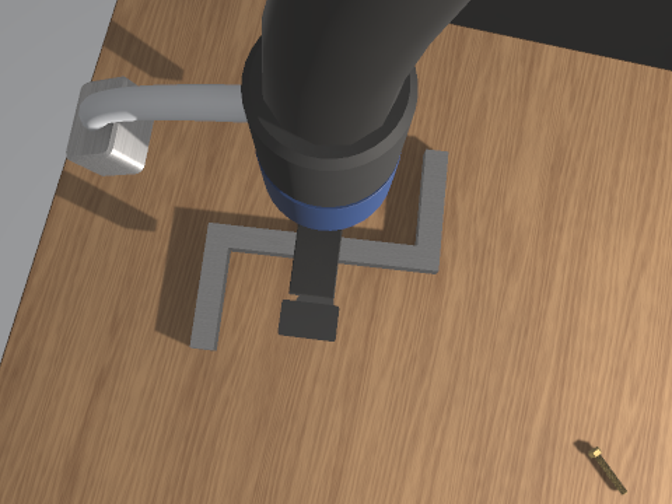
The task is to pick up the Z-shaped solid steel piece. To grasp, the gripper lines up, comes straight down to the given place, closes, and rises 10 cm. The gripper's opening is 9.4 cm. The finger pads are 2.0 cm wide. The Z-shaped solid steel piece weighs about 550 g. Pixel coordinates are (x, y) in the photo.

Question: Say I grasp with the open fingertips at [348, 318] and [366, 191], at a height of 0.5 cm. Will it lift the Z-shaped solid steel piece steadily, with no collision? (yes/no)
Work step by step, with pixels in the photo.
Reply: Way in: clear.
The fingers overlap it by 0.8 cm from their tips.
Width at the pads: 1.6 cm
Once gripped, the pads press on it head-on.
Weight: about 550 g
Center of mass: [322, 248], 2.5 cm horizontally from the middle of where it's gripped
The pads can hold that.
Answer: yes
